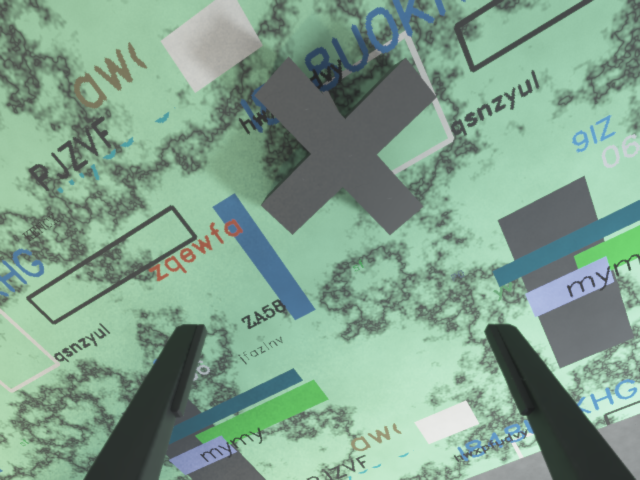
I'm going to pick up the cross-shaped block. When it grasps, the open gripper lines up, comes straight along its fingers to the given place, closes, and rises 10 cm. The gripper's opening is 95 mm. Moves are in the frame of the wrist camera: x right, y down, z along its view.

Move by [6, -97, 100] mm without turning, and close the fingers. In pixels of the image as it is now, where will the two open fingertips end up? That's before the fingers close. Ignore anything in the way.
[268, 134] and [416, 135]

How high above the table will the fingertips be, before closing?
20 mm

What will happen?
It's held firmly, and lifts cleanly.

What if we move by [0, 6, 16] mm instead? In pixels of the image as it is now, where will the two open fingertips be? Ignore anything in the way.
[220, 330] and [463, 330]

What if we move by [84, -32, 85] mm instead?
[397, 235] and [556, 236]

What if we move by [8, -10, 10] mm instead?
[237, 293] and [493, 293]

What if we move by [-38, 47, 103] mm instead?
[202, 358] and [348, 358]
